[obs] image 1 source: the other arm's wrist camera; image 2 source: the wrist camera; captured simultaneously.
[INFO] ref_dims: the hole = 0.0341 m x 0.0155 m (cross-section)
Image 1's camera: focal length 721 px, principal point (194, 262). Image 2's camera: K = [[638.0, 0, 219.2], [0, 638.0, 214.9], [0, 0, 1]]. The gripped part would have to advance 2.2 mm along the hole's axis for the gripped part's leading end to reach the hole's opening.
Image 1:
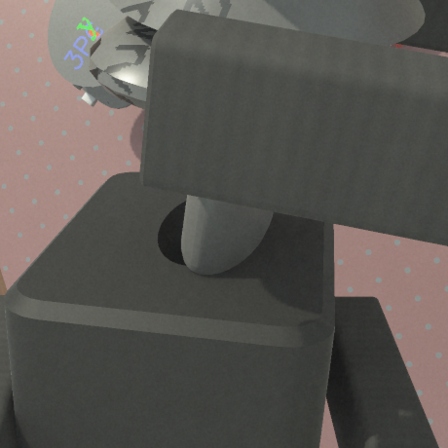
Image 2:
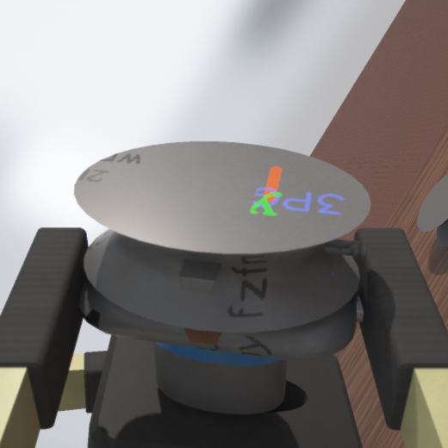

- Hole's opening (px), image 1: (205, 226)
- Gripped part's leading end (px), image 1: (228, 228)
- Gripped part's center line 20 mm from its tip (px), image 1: (248, 118)
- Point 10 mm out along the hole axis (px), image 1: (207, 171)
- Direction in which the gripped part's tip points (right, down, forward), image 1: [-0.12, 0.82, 0.57]
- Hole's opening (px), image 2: (240, 389)
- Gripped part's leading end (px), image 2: (219, 392)
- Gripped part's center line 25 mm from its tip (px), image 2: (219, 313)
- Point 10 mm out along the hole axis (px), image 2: (247, 357)
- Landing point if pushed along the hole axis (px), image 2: (218, 399)
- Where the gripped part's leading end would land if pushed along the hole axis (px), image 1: (228, 240)
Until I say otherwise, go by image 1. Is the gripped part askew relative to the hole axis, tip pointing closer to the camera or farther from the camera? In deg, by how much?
9 degrees farther
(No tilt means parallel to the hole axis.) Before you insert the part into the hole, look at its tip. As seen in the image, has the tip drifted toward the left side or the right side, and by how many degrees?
The left side, 6 degrees
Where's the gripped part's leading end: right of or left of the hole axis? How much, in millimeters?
4 mm right
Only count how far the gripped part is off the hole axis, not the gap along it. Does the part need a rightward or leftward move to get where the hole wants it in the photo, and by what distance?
Leftward, 4 mm
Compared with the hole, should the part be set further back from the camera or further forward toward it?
Further back
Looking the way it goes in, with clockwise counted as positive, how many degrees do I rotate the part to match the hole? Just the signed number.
-11
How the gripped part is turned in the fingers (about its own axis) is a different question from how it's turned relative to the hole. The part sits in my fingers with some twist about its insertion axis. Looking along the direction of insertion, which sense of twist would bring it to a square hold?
Counterclockwise
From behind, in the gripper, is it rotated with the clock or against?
with
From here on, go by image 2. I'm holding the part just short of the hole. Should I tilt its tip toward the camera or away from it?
Toward the camera.
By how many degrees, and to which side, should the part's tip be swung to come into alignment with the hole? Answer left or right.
7 degrees, left
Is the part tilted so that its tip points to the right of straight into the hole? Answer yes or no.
yes
